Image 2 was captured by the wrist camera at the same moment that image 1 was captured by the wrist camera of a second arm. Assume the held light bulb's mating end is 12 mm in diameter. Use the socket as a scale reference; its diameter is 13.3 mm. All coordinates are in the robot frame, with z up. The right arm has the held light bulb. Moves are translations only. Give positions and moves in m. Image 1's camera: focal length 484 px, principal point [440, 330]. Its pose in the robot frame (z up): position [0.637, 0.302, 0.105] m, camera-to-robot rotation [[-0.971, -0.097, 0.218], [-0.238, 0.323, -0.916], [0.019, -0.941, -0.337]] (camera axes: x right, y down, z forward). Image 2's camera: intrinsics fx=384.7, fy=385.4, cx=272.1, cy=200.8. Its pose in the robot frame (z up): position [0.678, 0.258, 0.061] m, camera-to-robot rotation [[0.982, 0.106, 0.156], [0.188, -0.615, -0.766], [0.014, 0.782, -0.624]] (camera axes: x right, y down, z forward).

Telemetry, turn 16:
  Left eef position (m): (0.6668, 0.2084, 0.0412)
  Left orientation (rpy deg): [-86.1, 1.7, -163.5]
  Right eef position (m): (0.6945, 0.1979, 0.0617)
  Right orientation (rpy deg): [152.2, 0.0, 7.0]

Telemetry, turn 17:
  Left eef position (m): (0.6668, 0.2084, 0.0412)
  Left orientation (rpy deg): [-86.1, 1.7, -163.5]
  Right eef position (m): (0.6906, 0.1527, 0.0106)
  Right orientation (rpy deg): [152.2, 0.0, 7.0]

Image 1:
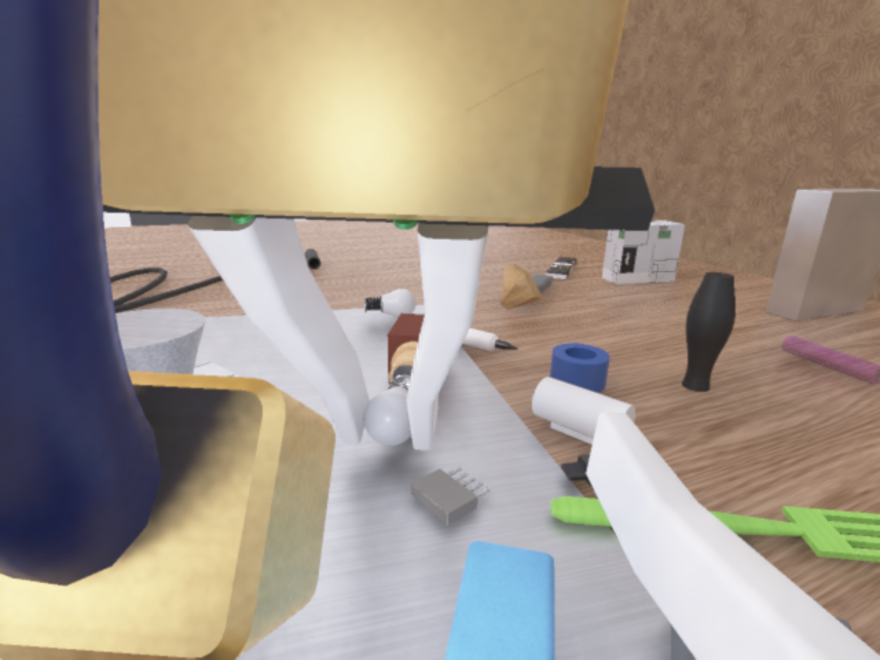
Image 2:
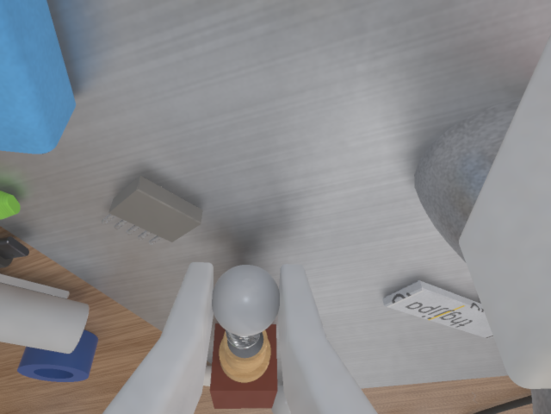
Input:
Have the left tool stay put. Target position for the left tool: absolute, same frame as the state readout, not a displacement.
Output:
(0.6668, 0.2084, 0.0412)

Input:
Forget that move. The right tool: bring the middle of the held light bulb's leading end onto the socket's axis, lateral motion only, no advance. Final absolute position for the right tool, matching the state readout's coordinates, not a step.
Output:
(0.6915, 0.1528, 0.0094)
